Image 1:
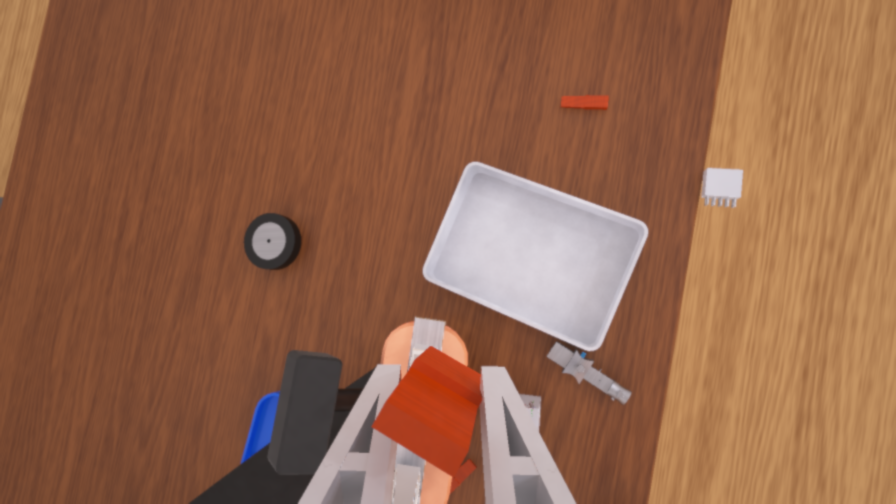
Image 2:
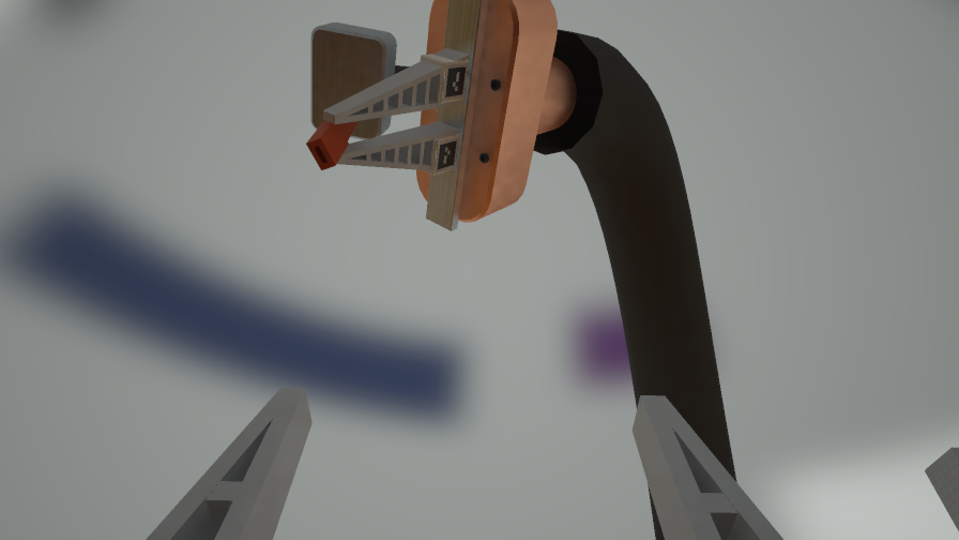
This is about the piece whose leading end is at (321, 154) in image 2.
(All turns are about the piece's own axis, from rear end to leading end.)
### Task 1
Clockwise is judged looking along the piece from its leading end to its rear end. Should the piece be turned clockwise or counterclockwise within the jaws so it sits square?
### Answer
clockwise
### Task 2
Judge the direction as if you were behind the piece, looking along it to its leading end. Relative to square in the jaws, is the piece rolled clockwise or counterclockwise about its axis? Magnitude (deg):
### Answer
clockwise, 28 degrees
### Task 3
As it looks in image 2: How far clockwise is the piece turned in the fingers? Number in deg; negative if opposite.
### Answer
-28
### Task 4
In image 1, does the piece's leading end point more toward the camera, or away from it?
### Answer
away
